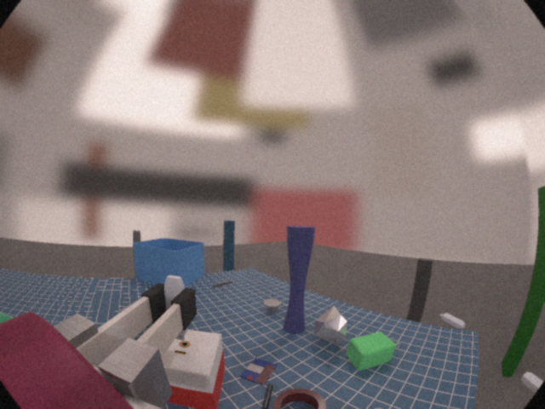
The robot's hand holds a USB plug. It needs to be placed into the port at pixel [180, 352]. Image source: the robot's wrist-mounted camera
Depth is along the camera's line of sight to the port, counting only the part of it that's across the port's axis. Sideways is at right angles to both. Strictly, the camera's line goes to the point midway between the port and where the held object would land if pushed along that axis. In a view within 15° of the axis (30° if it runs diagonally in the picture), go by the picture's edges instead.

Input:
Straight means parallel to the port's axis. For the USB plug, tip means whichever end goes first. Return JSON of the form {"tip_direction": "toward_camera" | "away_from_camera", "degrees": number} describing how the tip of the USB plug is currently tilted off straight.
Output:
{"tip_direction": "toward_camera", "degrees": 3.3}
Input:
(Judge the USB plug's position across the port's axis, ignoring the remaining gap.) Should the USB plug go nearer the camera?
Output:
Yes
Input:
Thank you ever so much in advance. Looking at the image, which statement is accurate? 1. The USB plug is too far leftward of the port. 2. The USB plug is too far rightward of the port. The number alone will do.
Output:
2
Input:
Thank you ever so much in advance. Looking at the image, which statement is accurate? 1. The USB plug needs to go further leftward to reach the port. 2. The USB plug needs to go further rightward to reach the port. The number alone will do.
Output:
1
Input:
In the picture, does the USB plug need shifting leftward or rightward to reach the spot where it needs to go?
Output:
It needs shifting leftward.
